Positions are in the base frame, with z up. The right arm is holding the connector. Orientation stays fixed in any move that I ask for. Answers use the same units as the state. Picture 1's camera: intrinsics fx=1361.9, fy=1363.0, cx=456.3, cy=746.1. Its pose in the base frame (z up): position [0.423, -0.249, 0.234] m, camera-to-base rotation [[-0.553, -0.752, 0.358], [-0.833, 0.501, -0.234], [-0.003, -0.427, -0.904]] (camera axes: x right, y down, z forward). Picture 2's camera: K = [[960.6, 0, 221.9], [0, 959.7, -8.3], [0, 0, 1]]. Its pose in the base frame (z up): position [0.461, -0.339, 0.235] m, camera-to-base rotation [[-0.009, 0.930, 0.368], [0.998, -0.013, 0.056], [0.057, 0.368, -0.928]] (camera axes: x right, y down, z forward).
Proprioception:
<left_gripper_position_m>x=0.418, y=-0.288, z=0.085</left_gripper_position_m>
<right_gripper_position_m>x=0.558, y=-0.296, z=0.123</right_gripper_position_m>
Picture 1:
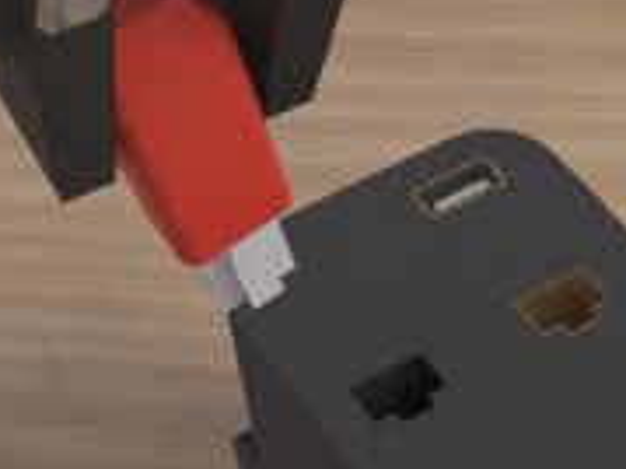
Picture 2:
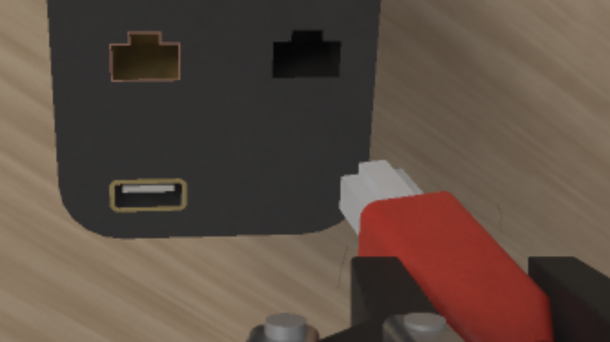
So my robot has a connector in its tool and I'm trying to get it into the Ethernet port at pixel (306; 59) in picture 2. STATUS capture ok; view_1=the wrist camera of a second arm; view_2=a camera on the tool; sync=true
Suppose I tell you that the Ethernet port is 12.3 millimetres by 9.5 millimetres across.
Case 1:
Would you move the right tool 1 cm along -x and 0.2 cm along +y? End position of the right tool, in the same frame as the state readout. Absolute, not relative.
x=0.548, y=-0.294, z=0.123
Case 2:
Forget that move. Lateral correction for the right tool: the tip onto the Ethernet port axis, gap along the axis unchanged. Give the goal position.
x=0.537, y=-0.307, z=0.123
